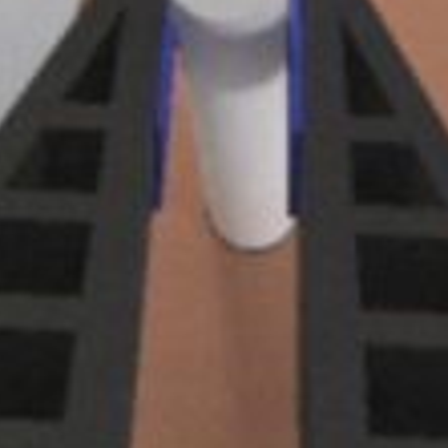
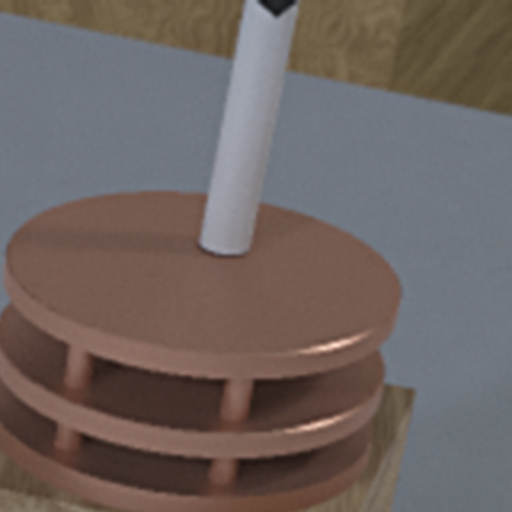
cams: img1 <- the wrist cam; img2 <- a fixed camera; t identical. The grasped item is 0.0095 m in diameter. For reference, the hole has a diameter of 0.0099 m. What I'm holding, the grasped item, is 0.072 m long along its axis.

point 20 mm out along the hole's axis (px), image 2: (239, 151)
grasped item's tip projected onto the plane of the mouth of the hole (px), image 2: (224, 247)
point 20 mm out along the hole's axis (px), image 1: (256, 157)

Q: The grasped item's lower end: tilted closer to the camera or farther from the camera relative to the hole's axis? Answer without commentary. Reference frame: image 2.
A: closer

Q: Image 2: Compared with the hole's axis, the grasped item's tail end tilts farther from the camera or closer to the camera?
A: farther
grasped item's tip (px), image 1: (252, 204)
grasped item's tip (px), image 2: (224, 245)
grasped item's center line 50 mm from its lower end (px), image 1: (234, 52)
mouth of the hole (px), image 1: (251, 207)
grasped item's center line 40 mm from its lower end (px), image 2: (263, 47)
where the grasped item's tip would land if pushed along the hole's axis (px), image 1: (252, 205)

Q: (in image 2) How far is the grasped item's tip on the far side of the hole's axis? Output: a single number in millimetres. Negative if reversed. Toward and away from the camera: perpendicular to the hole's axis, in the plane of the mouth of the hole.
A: -0.1
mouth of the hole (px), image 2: (223, 247)
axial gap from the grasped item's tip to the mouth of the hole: 0.4 mm

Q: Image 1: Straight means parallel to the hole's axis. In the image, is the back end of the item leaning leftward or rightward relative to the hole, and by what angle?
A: Leftward, 3.0°
